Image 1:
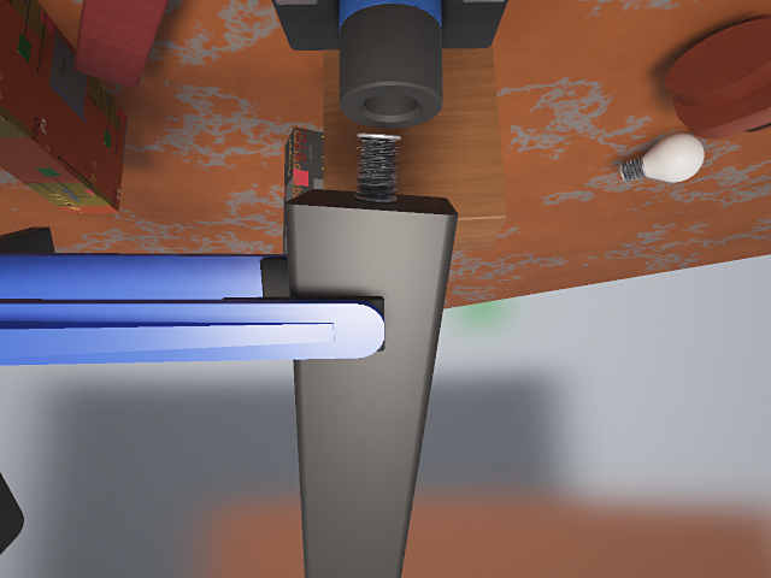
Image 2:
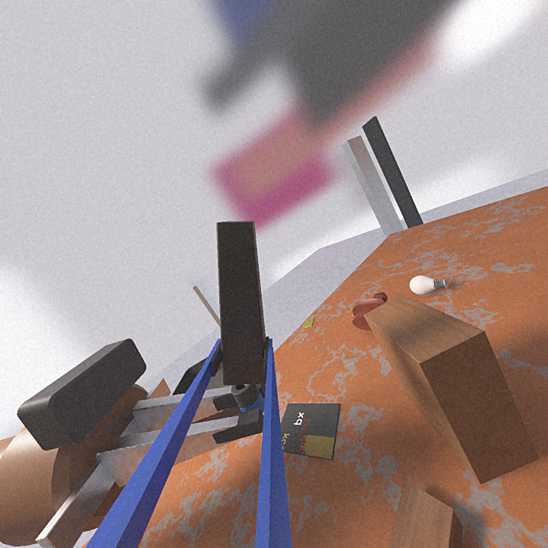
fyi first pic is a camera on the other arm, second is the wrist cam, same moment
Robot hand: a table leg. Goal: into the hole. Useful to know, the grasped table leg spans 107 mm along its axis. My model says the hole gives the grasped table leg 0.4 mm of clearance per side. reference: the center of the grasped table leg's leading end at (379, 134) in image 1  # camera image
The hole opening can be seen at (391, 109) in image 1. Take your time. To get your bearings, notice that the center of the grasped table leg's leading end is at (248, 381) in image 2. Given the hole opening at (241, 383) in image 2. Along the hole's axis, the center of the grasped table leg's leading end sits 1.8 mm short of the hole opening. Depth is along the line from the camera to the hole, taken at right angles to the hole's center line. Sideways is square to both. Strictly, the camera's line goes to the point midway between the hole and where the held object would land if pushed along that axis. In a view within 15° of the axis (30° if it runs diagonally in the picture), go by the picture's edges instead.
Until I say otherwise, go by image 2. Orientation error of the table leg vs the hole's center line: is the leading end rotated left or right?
Left
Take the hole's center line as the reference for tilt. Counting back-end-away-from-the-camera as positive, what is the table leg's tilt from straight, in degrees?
-13 degrees
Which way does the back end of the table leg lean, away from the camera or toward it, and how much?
Toward the camera, 13 degrees.
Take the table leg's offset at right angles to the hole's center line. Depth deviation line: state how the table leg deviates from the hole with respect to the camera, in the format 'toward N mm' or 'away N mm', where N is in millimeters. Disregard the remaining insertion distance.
toward 5 mm
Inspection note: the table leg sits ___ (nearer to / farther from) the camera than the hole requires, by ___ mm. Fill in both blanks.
Nearer to, 5 mm
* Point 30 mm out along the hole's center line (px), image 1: (392, 292)
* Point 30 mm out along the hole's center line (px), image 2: (223, 348)
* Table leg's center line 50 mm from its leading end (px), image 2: (243, 316)
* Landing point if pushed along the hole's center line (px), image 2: (249, 383)
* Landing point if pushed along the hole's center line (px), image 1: (379, 124)
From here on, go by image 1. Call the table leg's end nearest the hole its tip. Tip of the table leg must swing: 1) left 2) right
1
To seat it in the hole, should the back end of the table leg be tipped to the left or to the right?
right
